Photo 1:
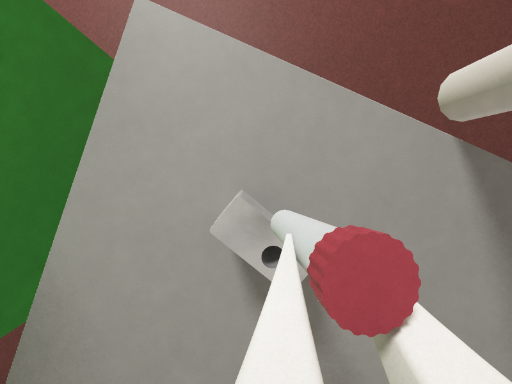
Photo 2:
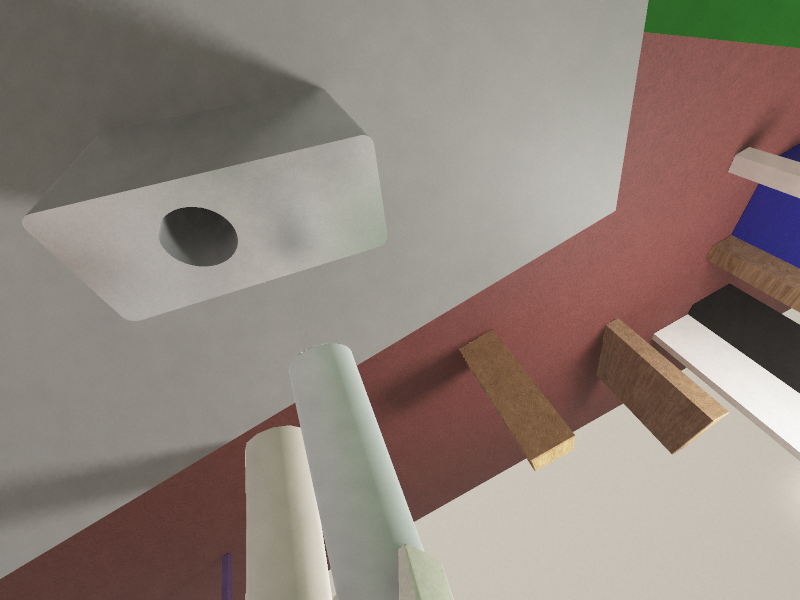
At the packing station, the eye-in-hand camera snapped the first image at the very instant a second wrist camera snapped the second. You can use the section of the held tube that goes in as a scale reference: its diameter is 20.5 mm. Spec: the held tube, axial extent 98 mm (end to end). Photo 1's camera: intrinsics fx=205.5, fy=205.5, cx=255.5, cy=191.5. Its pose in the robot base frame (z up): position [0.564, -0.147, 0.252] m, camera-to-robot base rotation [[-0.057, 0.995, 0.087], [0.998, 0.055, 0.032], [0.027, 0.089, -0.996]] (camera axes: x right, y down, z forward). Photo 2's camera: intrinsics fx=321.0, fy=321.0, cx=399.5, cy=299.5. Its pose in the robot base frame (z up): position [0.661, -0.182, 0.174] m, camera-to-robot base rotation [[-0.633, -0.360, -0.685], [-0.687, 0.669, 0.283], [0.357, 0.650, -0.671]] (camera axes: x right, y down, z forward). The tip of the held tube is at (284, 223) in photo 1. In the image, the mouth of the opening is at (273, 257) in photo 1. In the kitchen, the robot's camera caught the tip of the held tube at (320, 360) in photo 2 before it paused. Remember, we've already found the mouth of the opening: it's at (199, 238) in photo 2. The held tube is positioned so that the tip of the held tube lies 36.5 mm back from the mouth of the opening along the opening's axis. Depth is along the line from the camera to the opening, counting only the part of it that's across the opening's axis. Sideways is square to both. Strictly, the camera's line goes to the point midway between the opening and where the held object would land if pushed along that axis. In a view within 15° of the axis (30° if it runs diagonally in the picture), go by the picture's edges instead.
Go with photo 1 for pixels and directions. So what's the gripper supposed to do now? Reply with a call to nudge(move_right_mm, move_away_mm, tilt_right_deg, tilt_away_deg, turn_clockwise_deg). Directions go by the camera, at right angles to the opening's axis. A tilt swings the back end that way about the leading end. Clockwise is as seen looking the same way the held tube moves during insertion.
nudge(-18.4, 35.6, -5, 4, 0)
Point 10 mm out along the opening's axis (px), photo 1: (274, 261)
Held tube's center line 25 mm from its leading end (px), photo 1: (293, 230)
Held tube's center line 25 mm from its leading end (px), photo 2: (341, 433)
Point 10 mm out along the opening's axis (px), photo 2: (197, 256)
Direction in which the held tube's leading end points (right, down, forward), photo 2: [-0.38, -0.71, 0.59]
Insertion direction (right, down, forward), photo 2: [-0.36, -0.65, 0.67]
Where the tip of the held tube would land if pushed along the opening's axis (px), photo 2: (303, 290)
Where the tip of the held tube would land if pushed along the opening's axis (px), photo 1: (277, 213)
